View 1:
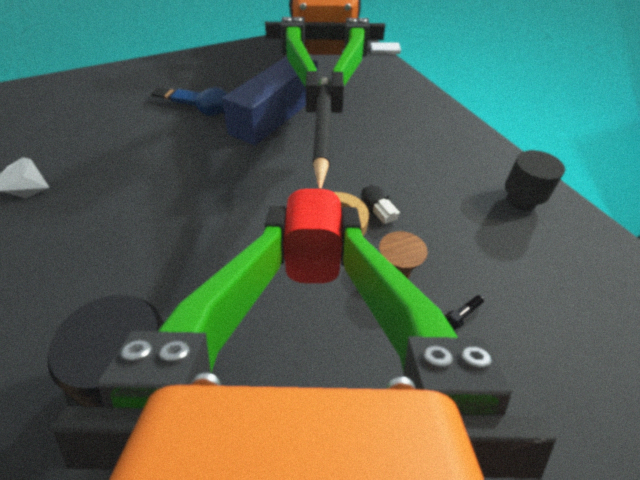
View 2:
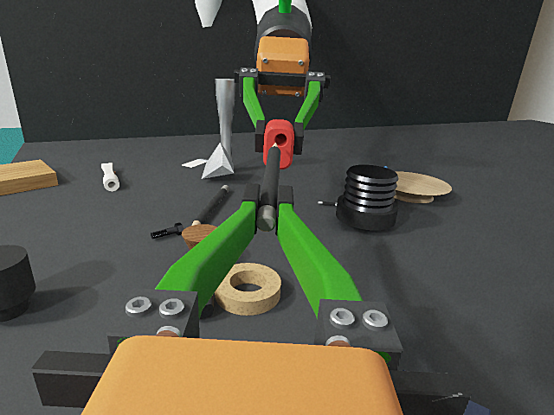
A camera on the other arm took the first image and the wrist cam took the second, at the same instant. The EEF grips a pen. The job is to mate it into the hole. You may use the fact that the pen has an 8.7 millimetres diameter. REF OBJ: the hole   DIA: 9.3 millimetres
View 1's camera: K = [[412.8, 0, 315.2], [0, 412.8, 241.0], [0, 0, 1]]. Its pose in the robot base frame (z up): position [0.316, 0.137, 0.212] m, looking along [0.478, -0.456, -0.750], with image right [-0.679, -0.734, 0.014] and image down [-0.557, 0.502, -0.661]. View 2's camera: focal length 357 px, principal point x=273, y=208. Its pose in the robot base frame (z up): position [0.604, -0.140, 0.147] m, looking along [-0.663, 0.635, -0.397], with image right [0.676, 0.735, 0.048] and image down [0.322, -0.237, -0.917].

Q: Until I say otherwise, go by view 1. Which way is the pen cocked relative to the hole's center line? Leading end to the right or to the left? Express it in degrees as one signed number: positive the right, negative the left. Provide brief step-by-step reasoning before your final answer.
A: Leading end at x=319, y=188
50 mm back along its center line: x=322, y=133
If it were straight, that would be at x=320, y=127
The difference has a component of 1.8 px to the right
At about 1.86 px/mm, that's 1.8 / 1.86 = 1.0 mm
Its rear end leans asin(1.0 / 50) = 1° that way, so its leading end points to the left
Answer: -1

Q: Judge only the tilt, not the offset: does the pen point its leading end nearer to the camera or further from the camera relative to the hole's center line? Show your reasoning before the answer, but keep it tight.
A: Leading end at x=319, y=188
50 mm back along its center line: x=322, y=133
If it were straight, that would be at x=320, y=127
The difference has a component of 5.3 px further from the camera
At about 1.62 px/mm, that's 5.3 / 1.62 = 3.3 mm
Its rear end leans asin(3.3 / 50) = 4° that way, so its leading end points nearer to the camera
Answer: nearer

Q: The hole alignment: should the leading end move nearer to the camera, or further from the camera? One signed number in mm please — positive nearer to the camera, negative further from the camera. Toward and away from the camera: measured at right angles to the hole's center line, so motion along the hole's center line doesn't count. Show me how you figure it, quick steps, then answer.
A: View 1: leading end at x=319, y=188, hole at x=310, y=204
View 2: leading end at x=275, y=143, hole at x=281, y=140
Let g be the gap along the axis, d the offset away from view 1's camera, and s the offset to the right in view 1
s ≈ 4.0 mm
In view 1 it looks 7.4 mm out along the axis: 0.67 g - 0.74 d + 0.01 s = 7.4
In view 2 it looks 2.2 mm out along the axis: 0.24 g + 0.97 d - 0.04 s = 2.2
Solving: g = 10.7 mm, d = -0.2 mm
Answer: -0.2
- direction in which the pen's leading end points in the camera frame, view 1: [-0.04, 0.69, -0.72]
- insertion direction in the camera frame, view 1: [-0.02, 0.74, -0.68]
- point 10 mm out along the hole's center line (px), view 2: x=281, y=143
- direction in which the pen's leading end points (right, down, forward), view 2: [0.04, -0.47, 0.88]
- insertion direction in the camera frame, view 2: [0.02, -0.41, 0.91]
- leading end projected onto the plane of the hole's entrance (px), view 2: x=275, y=139
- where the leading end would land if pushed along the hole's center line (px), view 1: x=319, y=204

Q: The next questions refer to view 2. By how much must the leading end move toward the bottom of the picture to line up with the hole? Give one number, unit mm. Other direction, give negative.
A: 0.3
